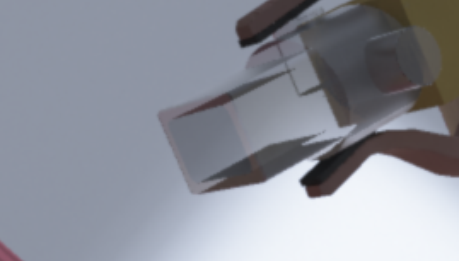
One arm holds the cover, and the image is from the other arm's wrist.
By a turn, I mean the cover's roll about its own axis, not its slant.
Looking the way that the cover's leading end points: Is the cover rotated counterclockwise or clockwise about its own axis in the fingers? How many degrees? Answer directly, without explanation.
5° clockwise
